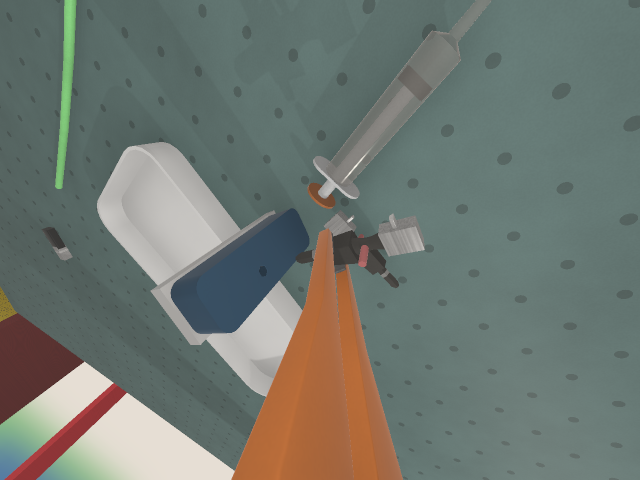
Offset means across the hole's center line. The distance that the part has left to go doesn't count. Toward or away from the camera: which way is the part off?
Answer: Away from the camera
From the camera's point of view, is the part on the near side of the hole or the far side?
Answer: The far side.
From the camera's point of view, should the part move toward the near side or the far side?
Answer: Toward the near side.
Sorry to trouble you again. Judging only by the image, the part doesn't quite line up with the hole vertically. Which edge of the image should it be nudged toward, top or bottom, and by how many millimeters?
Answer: Bottom, 2.6 mm
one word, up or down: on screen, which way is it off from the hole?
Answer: up
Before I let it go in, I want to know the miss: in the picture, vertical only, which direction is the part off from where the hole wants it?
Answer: Up
